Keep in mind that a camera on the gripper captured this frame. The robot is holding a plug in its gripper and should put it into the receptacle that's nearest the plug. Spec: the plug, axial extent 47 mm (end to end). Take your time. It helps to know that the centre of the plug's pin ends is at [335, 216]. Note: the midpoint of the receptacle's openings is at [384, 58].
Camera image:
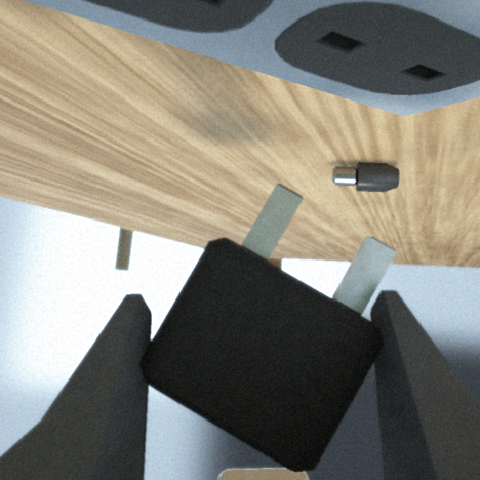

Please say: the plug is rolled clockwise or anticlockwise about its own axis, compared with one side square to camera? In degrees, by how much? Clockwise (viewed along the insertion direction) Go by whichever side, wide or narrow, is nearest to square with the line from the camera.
7.2° clockwise

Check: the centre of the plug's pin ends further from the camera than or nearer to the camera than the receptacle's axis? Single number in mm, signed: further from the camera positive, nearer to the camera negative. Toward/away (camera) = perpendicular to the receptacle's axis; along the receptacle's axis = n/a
2

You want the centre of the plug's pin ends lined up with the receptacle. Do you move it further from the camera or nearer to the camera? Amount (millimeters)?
2 mm nearer

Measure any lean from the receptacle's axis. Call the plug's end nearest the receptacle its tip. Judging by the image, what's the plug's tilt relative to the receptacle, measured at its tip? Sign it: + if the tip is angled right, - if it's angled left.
21.9°

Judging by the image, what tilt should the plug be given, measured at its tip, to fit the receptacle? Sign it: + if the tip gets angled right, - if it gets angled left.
-21.9°

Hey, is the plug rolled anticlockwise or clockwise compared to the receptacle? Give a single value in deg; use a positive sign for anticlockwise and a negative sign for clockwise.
25.7

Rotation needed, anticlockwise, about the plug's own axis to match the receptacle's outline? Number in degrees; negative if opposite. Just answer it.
-25.7

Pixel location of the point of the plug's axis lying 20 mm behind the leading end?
[288, 299]

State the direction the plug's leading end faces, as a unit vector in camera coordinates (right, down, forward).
[0.50, -0.86, 0.05]

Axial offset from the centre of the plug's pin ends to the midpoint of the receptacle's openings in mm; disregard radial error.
34 mm

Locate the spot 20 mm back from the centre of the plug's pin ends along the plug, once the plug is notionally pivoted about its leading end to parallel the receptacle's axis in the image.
[324, 311]

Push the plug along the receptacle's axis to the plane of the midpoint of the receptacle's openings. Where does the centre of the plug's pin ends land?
[354, 61]

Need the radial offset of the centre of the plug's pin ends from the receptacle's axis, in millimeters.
6
